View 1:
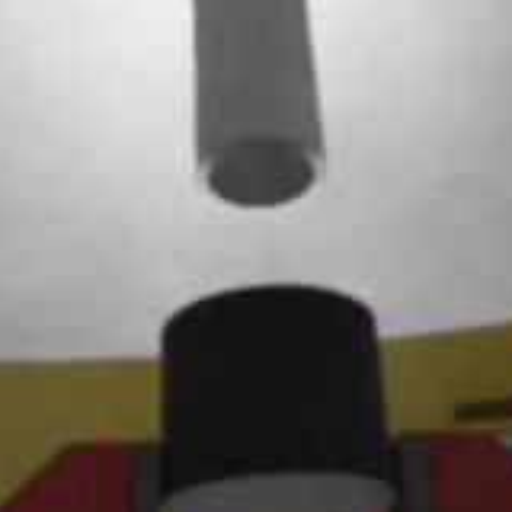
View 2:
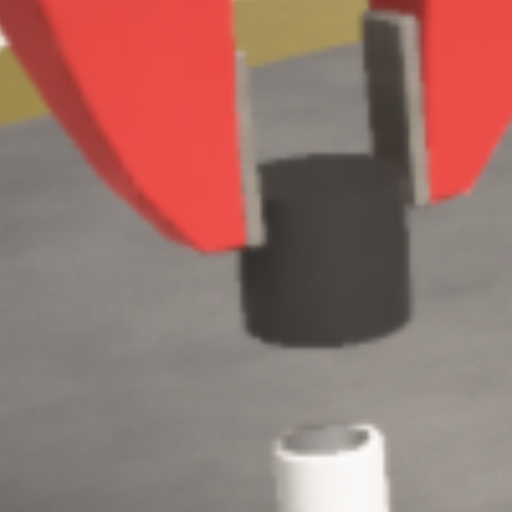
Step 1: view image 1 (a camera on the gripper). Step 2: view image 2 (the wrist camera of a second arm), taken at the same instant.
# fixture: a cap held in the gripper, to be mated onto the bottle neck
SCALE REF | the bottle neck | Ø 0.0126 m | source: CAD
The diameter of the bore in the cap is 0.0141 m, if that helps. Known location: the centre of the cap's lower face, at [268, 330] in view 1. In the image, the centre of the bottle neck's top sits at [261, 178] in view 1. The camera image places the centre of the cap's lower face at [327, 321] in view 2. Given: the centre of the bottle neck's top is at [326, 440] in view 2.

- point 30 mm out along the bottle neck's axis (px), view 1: [279, 475]
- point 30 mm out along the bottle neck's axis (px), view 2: [302, 186]
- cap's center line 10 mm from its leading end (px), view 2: [321, 235]
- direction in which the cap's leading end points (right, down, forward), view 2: [0.08, 0.93, 0.37]
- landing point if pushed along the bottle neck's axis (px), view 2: [339, 446]
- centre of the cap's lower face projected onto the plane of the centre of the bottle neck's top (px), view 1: [260, 195]
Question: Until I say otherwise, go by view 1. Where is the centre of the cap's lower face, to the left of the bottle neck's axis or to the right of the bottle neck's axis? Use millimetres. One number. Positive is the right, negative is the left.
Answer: -0.2
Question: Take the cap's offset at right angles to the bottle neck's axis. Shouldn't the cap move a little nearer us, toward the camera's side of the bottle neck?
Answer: Yes
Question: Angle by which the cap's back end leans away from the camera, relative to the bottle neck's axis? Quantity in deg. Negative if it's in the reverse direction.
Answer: 2
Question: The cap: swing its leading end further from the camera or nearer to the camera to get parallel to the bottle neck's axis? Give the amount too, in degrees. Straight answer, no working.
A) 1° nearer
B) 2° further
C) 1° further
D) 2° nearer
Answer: B
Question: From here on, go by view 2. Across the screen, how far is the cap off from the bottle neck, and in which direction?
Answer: 1.4 mm to the right
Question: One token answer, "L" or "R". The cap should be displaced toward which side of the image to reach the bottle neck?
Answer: L
